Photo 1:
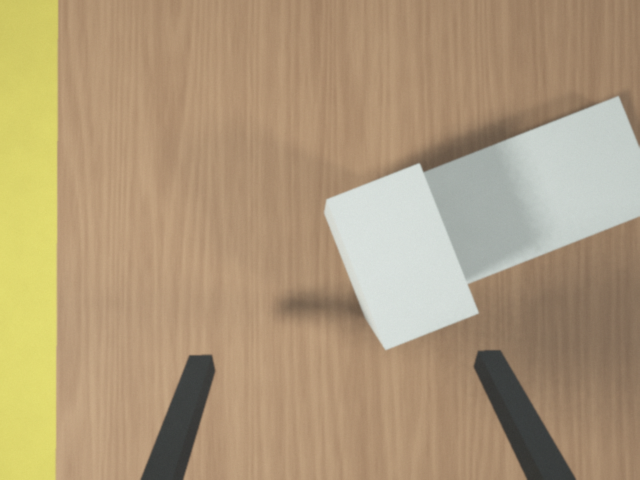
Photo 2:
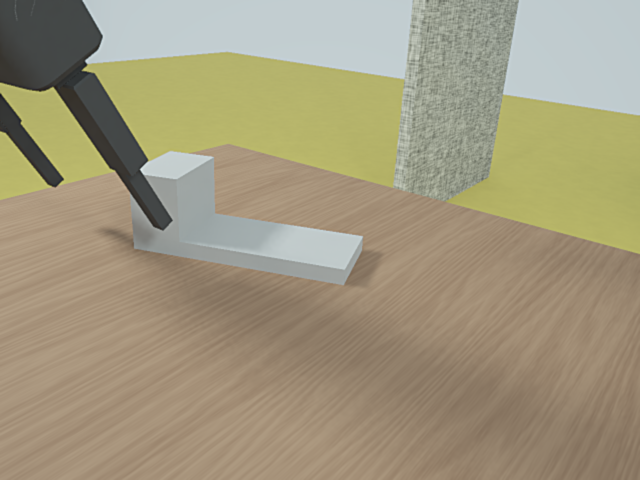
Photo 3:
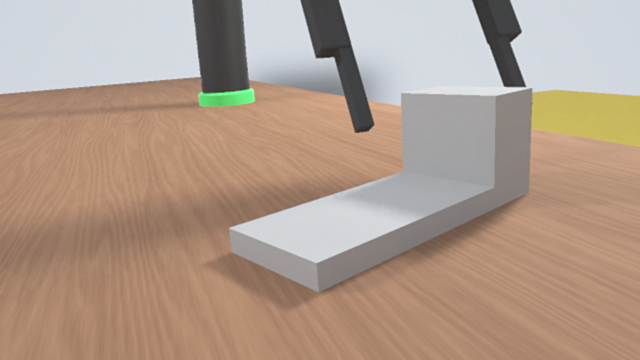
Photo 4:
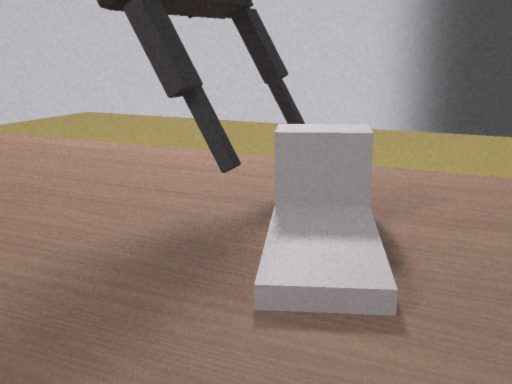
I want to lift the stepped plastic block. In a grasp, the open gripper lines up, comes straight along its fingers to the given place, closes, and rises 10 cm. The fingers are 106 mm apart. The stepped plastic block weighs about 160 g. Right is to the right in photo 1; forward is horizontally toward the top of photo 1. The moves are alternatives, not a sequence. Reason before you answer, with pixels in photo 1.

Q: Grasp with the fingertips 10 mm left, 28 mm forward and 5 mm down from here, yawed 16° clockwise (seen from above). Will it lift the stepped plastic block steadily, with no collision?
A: Open fingertips: (198, 255) and (441, 321)
Their height above the table: 29 mm
Way in: clear.
The fingers overlap it by 29 mm from their tips.
They only catch its edge, so the first finger pushes it aside.
Answer: No

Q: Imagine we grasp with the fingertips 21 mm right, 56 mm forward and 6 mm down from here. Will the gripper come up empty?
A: Open fingertips: (268, 223) and (516, 220)
Their height above the table: 27 mm
Way in: clear.
The fingers overlap it by 35 mm from their tips.
Width at the pads: 45 mm
Once gripped, the pads press on it head-on.
Weight: about 160 g
Center of mass: (445, 229)
The pads can hold that.
Answer: No

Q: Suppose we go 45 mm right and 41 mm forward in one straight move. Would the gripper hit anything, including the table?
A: Path of the gripper's tip: (344, 359) to (453, 257)
Height above the table: 34 mm to 34 mm
Nothing is in the way.
Answer: No.

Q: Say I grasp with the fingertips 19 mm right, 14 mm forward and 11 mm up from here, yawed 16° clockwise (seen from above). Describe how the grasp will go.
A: Open fingertips: (261, 294) and (532, 368)
Their height above the table: 45 mm
Way in: clear.
The fingers overlap it by 11 mm from their tips.
They only catch its edge, so the first finger pushes it aside.
Answer: A finger catches its edge, and pushes it aside.

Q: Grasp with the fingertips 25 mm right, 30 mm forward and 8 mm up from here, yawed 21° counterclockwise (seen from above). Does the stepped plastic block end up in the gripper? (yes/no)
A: Open fingertips: (282, 340) and (535, 237)
Their height above the table: 41 mm
Way in: clear.
The fingers overlap it by 18 mm from their tips.
Width at the pads: 34 mm
Once gripped, the pads press on it head-on.
Weight: about 160 g
Center of mass: (445, 229)
The pads can hold that.
Answer: yes

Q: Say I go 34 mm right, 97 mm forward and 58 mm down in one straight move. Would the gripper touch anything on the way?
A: Path of the gripper's tip: (344, 359) to (397, 155)
Height above the table: 34 mm to -24 mm
After 43 mm, a finger hits the stepped plastic block at (481, 273).
Answer: Yes
